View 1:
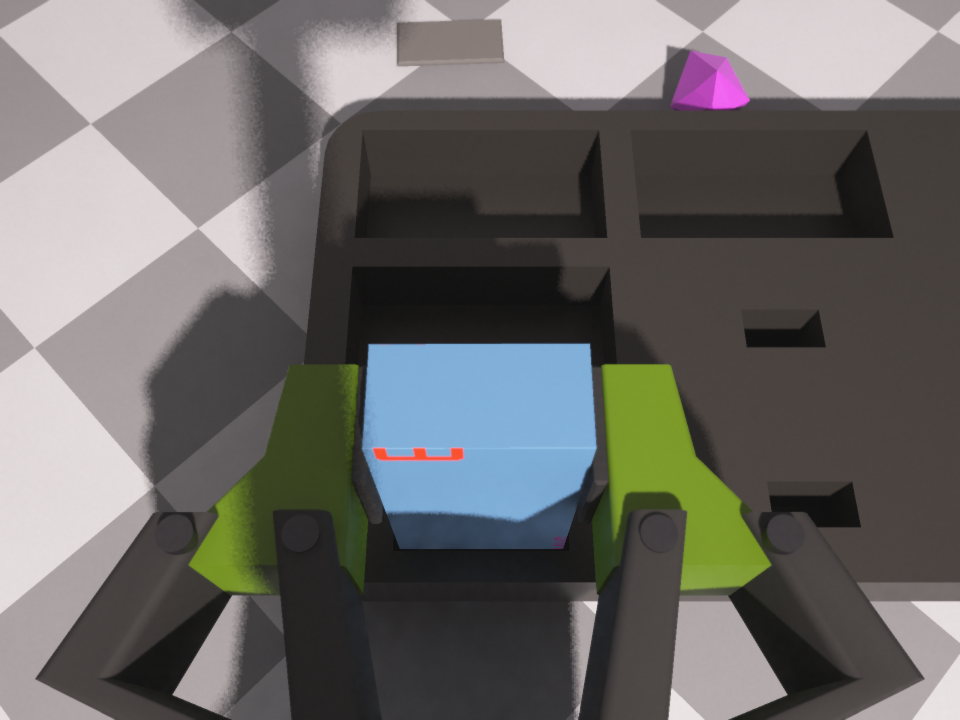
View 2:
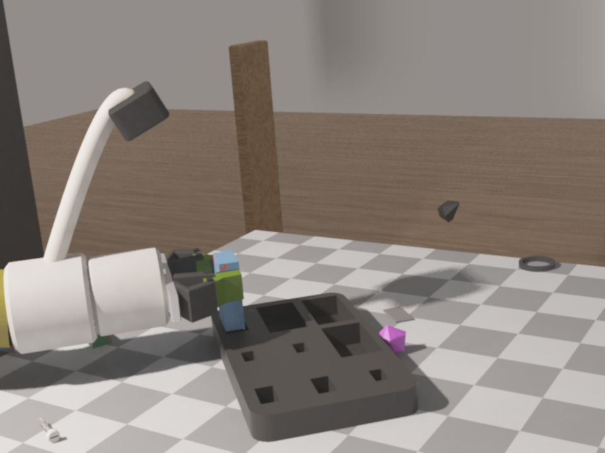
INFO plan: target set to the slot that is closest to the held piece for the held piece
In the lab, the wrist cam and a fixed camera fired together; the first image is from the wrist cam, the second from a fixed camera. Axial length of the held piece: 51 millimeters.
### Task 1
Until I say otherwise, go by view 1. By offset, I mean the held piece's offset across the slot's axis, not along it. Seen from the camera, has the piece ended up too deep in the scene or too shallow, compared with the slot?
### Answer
Too shallow

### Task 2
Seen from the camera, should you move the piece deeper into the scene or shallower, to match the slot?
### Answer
Deeper

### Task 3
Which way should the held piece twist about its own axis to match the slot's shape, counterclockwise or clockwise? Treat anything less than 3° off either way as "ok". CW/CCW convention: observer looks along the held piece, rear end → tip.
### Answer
ok

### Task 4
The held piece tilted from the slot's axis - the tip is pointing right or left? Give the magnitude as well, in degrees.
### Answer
0°

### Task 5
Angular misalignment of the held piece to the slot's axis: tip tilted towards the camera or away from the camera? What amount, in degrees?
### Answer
0°
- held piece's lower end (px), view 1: (481, 509)
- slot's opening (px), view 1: (481, 504)
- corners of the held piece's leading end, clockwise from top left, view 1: (403, 471), (559, 470), (562, 549), (399, 549)
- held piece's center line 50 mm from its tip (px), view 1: (479, 398)
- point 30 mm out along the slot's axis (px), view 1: (481, 447)
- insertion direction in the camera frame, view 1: [0.00, 0.44, 0.90]
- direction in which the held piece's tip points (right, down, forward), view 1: [0.01, 0.44, 0.90]
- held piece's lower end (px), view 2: (232, 323)
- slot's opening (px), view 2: (234, 324)
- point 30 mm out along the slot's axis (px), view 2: (230, 286)
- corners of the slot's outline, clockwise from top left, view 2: (219, 318), (241, 315), (249, 330), (226, 334)
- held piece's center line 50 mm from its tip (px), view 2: (225, 258)
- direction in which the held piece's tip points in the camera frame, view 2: [0.07, 0.96, 0.27]
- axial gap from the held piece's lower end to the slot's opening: 1 mm
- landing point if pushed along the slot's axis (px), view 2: (232, 324)
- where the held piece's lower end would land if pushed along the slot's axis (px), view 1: (481, 511)

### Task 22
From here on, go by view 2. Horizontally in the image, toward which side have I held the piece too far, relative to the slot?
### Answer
The left.

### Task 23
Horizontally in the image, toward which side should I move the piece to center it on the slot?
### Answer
The right.
